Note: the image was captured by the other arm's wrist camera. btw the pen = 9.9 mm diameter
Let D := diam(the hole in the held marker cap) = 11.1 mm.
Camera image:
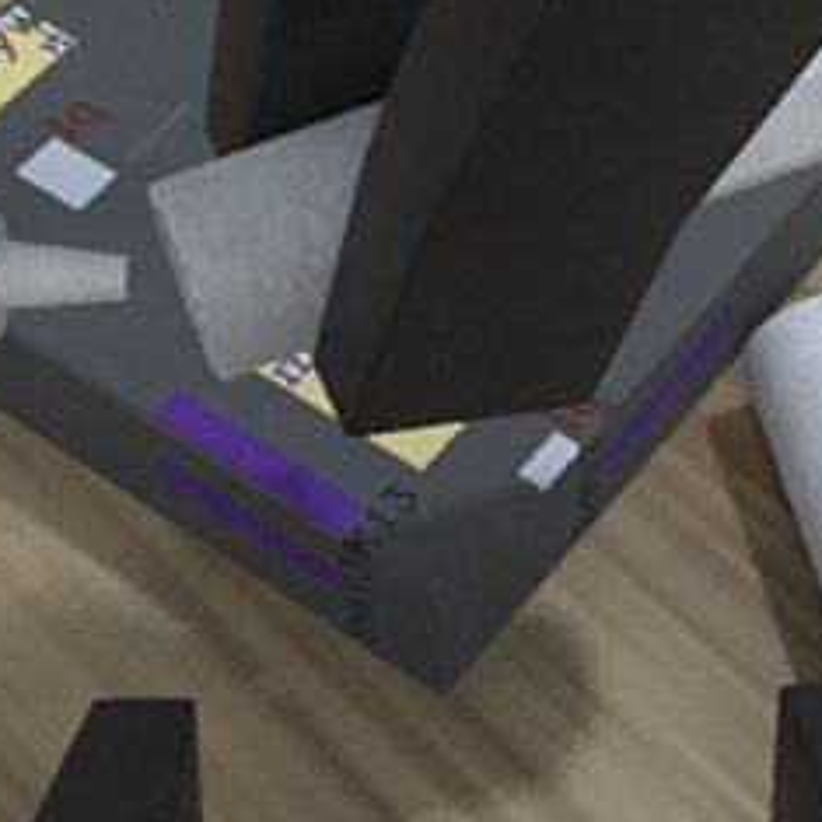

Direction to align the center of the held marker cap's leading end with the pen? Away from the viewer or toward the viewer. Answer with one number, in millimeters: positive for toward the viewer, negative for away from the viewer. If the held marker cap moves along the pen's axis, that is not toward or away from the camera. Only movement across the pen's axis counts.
-0.2
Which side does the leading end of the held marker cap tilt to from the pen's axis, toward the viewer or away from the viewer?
toward
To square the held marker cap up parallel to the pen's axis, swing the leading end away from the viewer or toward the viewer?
away
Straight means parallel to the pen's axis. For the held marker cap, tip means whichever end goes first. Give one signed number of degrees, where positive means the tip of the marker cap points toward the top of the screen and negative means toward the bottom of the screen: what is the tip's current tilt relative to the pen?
-21
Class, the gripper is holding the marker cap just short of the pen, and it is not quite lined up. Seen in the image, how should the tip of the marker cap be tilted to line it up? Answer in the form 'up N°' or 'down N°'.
up 21°
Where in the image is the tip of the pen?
(129,277)
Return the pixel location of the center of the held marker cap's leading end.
(184,284)
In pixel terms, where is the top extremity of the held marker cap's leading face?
(147,185)
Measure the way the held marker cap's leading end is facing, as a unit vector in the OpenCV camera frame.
[-0.93, 0.36, -0.08]
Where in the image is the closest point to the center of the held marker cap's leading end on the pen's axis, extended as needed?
(185,279)
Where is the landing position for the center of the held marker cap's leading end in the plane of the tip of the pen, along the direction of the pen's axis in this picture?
(128,283)
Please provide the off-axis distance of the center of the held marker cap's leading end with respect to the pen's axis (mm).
0.4
